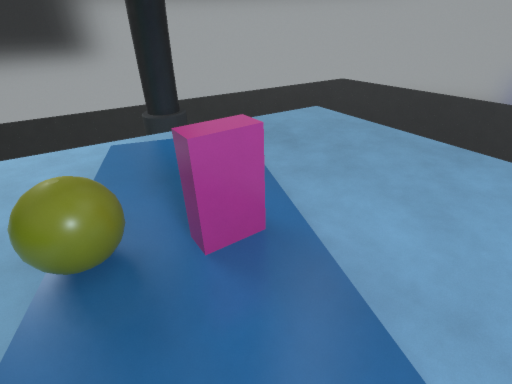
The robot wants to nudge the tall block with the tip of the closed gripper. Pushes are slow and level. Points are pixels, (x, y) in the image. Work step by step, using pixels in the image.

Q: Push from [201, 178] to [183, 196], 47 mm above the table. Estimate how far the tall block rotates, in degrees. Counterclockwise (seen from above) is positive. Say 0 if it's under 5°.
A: Center of mass: [224, 184]
Looking along the push, its line passes 27 mm right of the center of mass.
Pushing on the right turns it counterclockwise.
Answer: 24
